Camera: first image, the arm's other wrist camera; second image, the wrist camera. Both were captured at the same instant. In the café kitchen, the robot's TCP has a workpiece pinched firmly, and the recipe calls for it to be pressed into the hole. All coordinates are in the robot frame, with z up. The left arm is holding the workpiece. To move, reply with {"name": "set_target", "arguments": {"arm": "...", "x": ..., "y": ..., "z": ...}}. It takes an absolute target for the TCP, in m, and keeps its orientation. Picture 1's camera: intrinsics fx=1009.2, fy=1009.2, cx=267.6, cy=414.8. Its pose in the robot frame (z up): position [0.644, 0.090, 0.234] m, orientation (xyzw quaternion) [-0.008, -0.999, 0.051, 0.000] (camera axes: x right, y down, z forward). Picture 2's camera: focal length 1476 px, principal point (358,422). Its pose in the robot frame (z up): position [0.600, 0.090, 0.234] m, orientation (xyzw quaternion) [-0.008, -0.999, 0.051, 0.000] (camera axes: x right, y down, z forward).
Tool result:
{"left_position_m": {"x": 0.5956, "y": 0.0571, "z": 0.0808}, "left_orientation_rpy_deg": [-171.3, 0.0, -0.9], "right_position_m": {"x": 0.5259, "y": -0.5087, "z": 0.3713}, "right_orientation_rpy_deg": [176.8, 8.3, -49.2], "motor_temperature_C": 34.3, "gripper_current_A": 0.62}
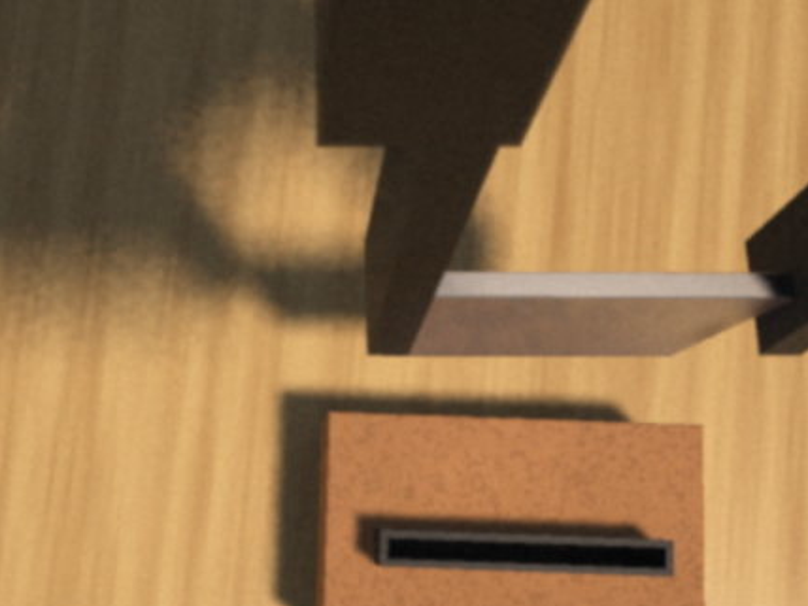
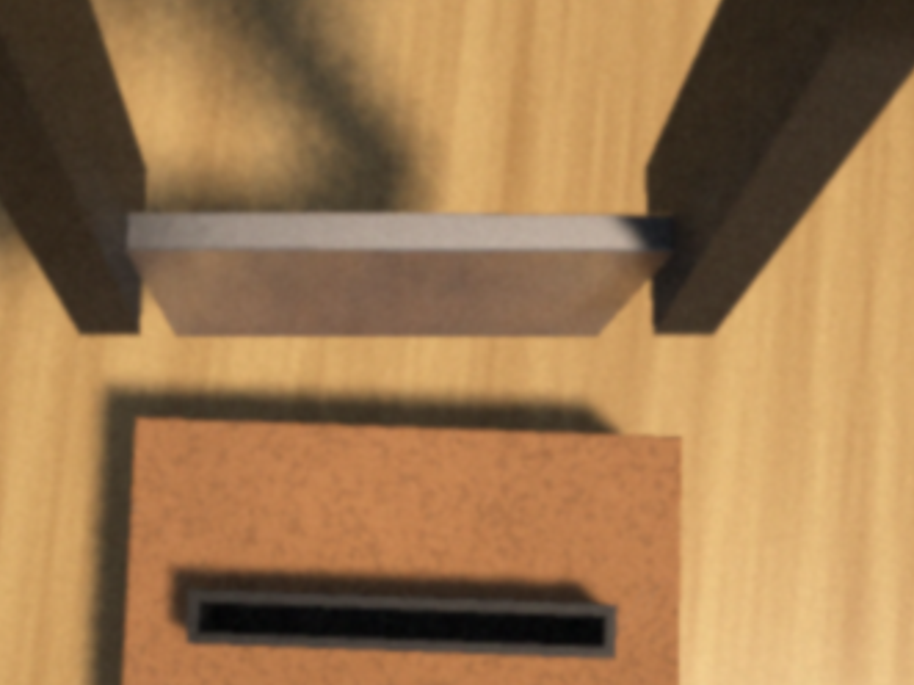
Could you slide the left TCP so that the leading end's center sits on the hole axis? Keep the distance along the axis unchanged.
{"name": "set_target", "arguments": {"arm": "left", "x": 0.5941, "y": 0.0949, "z": 0.0808}}
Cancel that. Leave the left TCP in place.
{"name": "set_target", "arguments": {"arm": "left", "x": 0.5956, "y": 0.0571, "z": 0.0808}}
